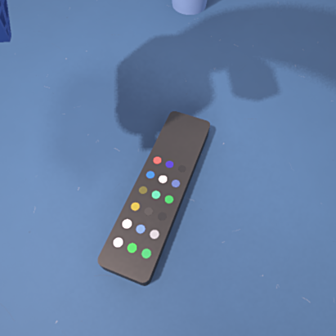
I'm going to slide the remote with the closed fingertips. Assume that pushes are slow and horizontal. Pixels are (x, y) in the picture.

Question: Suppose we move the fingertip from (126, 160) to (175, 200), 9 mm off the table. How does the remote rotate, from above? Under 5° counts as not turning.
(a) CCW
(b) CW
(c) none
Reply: c
